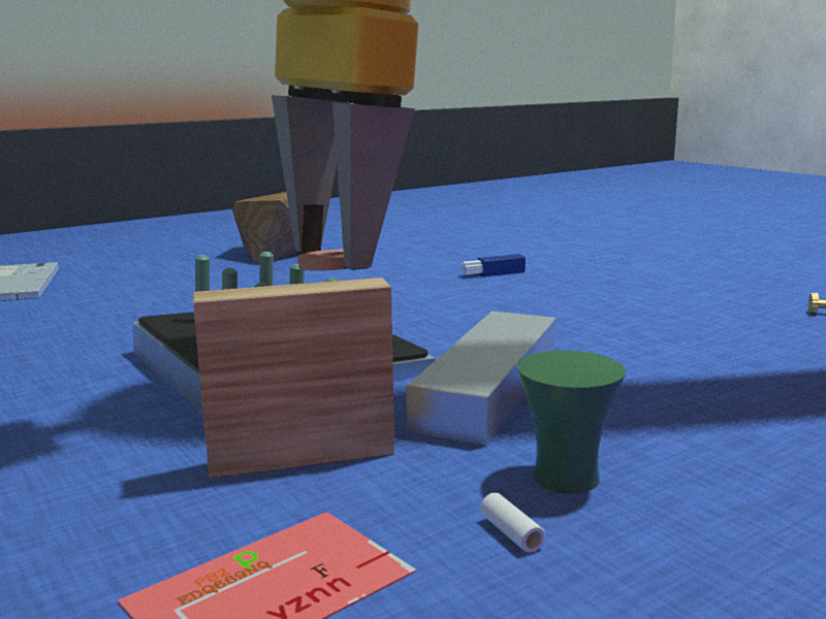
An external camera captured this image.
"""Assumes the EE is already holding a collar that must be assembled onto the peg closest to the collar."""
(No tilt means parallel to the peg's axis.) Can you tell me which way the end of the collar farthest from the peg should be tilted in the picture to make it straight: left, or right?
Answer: Right
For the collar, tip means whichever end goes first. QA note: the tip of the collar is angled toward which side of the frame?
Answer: Right
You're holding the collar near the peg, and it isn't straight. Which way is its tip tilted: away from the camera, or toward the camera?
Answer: toward
